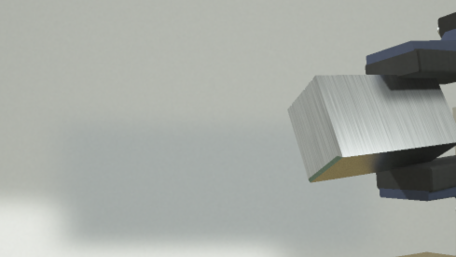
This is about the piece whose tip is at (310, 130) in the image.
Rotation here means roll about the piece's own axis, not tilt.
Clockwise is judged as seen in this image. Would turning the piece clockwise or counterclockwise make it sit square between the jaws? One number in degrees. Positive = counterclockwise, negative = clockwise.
-22

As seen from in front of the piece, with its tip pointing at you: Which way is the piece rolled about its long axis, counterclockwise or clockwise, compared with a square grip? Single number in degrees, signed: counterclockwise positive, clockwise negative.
22

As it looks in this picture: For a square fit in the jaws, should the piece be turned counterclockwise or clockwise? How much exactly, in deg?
Clockwise, 22 degrees
